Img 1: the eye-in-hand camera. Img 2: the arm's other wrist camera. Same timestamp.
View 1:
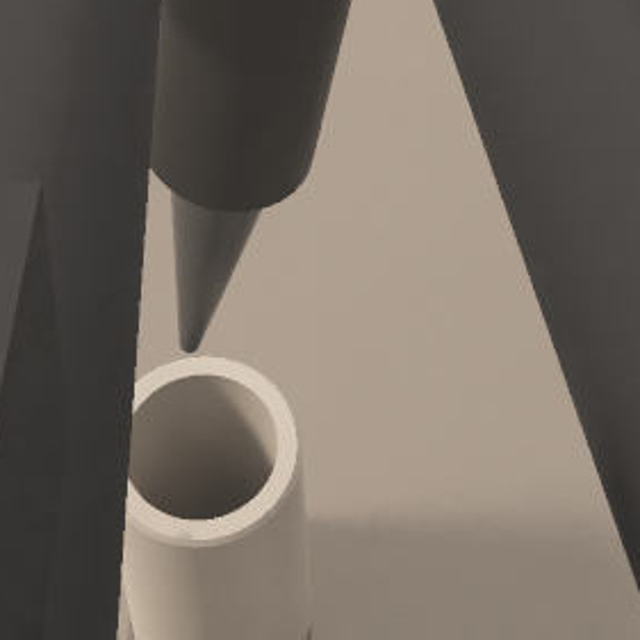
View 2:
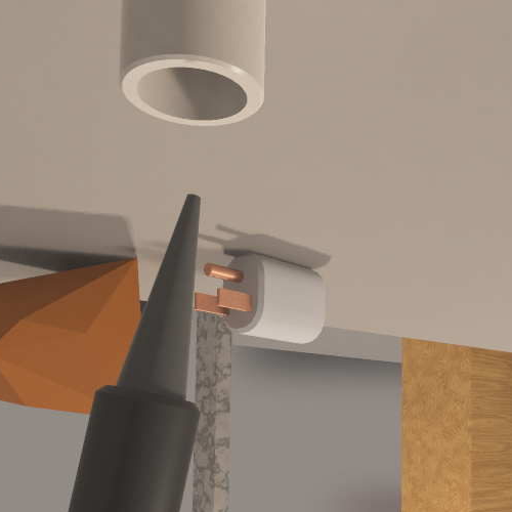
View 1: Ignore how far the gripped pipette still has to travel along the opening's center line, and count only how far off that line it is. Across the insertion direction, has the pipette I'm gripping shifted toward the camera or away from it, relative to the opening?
It has shifted away from the camera.

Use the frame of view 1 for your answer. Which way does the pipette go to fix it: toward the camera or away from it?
Toward the camera, 1.9 mm.

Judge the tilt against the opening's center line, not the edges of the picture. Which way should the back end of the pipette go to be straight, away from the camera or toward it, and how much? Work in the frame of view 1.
Away from the camera, 2.5 degrees.

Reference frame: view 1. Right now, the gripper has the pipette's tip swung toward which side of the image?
Left

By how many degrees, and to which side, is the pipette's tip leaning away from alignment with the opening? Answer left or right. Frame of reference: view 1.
10.2 degrees, left

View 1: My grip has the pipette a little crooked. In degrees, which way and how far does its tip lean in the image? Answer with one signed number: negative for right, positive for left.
10.2°
